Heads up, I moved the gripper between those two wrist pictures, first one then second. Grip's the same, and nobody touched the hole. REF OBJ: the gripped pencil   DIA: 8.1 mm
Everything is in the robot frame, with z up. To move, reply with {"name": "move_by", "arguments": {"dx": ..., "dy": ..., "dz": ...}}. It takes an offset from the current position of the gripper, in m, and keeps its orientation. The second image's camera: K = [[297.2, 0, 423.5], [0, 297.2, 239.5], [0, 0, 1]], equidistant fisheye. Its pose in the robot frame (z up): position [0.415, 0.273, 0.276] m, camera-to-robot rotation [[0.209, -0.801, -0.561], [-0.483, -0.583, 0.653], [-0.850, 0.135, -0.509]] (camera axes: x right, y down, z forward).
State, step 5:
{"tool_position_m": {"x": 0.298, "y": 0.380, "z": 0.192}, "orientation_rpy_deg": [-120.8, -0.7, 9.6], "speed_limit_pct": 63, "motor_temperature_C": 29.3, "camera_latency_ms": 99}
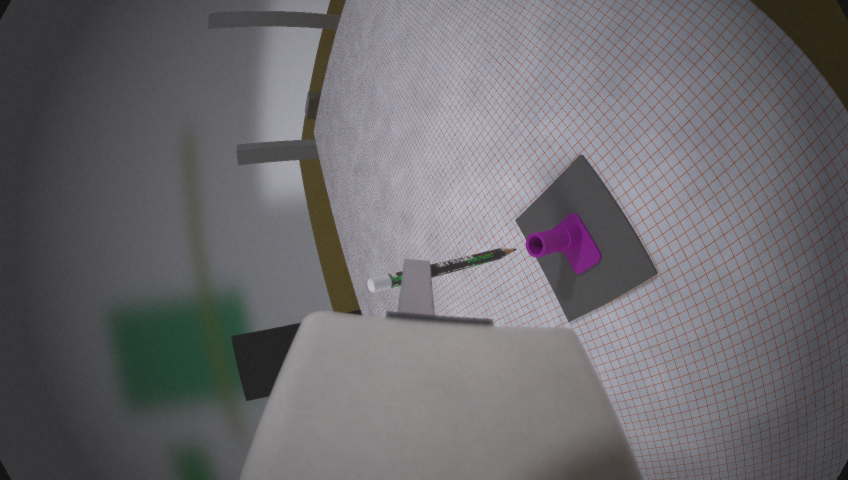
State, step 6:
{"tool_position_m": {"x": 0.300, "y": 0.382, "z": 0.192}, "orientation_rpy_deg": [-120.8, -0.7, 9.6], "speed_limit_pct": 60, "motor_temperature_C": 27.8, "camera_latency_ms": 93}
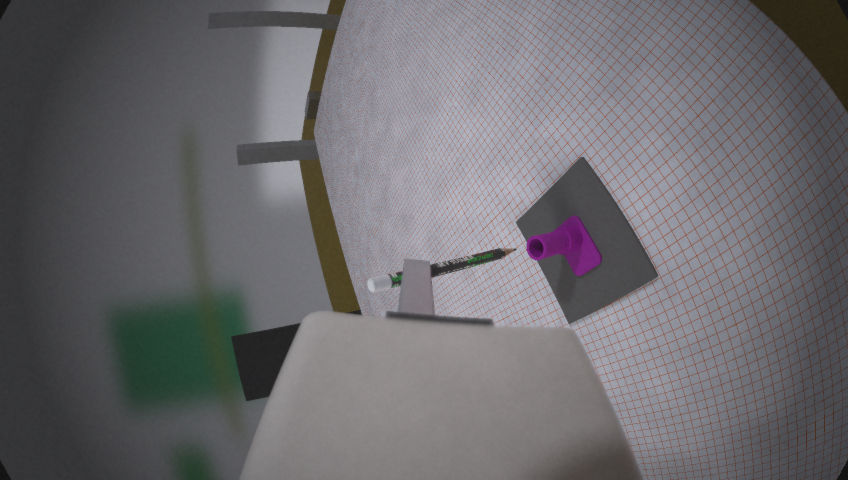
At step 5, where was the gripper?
{"x": 0.298, "y": 0.380, "z": 0.192}
